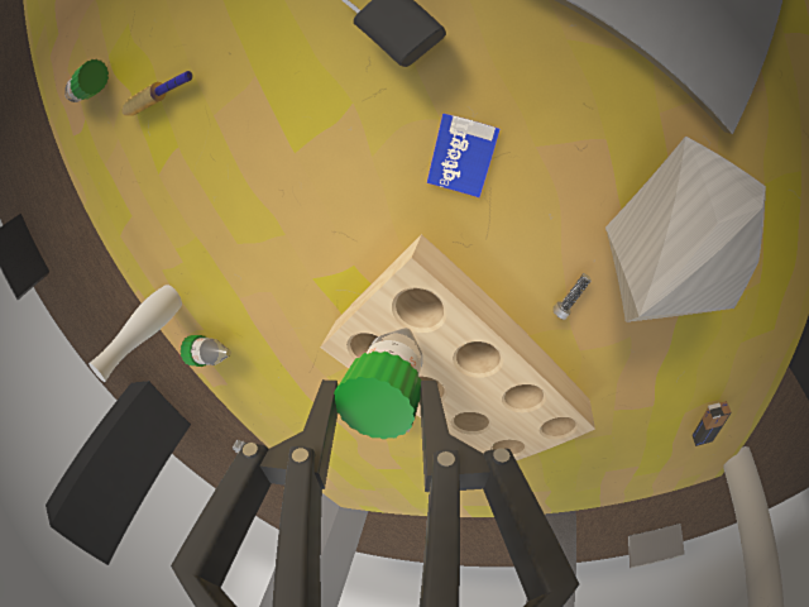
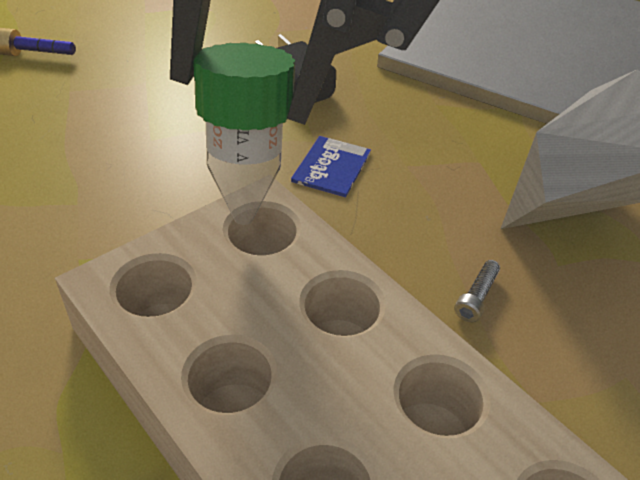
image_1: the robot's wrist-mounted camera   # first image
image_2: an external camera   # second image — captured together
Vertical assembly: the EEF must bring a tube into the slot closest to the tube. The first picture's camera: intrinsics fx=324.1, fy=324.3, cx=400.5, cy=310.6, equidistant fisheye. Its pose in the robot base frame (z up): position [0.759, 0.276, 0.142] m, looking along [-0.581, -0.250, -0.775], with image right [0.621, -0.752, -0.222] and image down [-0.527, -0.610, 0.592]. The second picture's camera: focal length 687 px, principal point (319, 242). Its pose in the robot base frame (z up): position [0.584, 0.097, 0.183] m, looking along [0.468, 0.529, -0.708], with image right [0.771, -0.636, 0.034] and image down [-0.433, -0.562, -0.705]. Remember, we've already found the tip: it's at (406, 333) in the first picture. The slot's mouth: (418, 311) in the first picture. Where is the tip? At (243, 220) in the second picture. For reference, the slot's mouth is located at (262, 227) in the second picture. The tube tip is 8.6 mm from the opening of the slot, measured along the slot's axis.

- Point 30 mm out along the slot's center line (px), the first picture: (405, 356)
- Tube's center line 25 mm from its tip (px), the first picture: (392, 364)
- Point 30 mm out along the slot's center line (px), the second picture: (259, 155)
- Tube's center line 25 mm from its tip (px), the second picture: (244, 148)
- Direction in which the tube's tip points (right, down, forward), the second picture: [-0.07, 0.83, 0.56]
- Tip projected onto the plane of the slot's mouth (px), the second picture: (244, 239)
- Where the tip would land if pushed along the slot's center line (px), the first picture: (410, 321)
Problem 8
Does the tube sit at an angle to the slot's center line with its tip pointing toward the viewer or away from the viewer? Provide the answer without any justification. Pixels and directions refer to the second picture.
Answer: Toward
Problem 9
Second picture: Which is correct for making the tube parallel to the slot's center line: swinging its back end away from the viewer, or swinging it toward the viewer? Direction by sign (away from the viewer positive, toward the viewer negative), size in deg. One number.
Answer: -11
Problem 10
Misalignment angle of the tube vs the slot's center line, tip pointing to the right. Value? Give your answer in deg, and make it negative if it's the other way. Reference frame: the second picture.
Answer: -3
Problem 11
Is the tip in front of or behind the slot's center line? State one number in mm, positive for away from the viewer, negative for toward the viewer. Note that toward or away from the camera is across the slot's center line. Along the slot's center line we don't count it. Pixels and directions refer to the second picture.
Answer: -5
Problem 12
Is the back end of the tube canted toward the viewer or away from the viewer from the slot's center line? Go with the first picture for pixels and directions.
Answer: Toward
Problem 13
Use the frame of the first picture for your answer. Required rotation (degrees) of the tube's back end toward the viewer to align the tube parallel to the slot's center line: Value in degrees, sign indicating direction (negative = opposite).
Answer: -11
